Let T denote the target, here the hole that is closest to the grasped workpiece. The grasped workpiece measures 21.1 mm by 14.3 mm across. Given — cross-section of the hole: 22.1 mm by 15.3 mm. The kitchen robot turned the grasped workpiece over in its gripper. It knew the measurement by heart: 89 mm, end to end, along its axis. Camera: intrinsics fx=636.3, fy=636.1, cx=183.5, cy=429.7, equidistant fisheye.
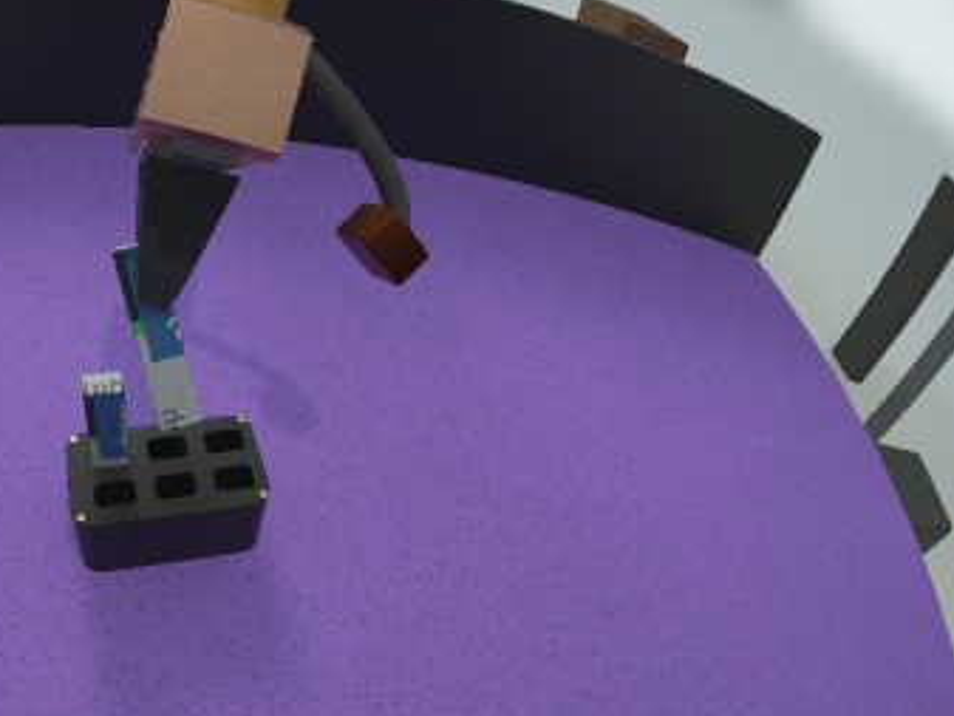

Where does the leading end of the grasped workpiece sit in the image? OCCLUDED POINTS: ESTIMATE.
(179, 422)
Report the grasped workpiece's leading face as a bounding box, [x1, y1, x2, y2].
[157, 411, 202, 433]
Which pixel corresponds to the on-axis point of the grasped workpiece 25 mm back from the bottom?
(167, 374)
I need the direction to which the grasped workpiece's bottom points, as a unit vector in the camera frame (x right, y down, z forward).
[0.23, 0.90, 0.37]
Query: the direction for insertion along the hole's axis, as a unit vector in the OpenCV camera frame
[-0.03, 0.63, 0.78]
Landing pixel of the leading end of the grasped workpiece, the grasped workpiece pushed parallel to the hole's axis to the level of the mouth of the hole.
(177, 479)
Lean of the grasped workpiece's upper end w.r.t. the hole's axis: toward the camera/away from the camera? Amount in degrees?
29 degrees away
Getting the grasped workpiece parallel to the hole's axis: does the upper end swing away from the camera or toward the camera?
Toward
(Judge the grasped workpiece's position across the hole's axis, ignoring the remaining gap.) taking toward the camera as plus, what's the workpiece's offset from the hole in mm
-4 mm
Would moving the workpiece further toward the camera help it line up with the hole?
Yes
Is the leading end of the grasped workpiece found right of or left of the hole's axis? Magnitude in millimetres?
1 mm right
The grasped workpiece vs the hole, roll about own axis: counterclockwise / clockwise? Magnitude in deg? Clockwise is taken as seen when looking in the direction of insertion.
0 degrees
